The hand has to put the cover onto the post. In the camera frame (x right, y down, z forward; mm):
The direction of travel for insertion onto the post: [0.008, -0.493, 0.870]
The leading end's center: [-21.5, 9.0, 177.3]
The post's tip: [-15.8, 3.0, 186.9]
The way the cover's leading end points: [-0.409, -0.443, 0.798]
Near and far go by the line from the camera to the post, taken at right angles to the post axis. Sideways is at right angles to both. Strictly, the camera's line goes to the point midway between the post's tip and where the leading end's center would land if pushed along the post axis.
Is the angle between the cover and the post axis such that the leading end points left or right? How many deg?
left, 24°
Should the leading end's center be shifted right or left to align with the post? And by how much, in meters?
right, 0.0054 m
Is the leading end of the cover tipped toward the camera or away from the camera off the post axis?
away
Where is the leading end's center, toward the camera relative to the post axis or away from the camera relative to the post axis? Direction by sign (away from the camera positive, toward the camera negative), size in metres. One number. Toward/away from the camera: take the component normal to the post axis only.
+0.0017
